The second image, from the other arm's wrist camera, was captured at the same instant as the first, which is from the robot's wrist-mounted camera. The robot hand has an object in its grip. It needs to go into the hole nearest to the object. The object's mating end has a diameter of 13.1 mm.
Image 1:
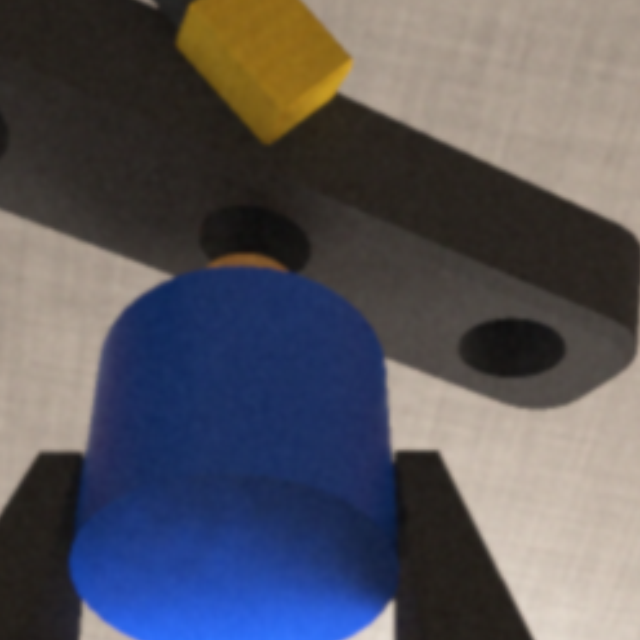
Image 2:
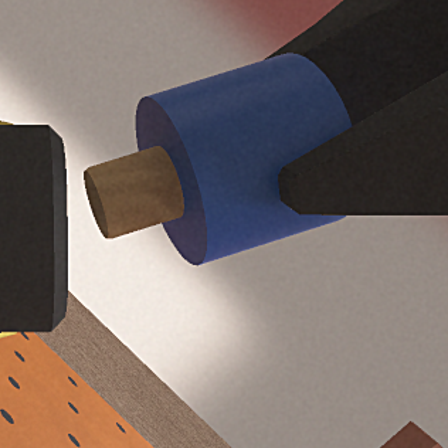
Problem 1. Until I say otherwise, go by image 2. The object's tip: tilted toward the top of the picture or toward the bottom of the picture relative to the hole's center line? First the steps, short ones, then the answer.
Tip at (95, 204)
30 mm back along its center line: (257, 153)
If it were straight, that would be at (267, 202)
The difference has a component of 49.0 px toward the top of the picture
At about 5.72 px/mm, that's 49.0 / 5.72 = 8.6 mm
Its back end leans asin(8.6 / 30) = 17° that way, so its tip points toward the bottom of the picture
So: Down

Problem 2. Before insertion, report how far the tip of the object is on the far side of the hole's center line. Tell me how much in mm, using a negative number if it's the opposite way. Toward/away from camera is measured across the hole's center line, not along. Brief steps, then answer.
Image 2: tip at (95, 204), hole at (41, 219)
Image 1: tip at (245, 299), hole at (254, 245)
Let g be the gap along the axis, d the offset away from image 2's camera, and s the offset downward in image 2
s ≈ -2.6 mm
In image 2 it looks 9.5 mm out along the axis: 1.0 g - 0.06 d = 9.5
In image 1 it looks 0.2 mm across the axis (right is positive): 0.97 d - 0.24 s = 0.2
Solving: g = 9.5 mm, d = -0.4 mm
So: -0.4

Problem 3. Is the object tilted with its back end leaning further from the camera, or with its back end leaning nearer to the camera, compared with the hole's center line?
Further
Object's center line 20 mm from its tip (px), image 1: (240, 429)
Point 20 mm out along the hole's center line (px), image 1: (225, 391)
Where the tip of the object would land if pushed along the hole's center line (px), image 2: (41, 205)
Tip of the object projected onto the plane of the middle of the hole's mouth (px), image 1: (258, 231)
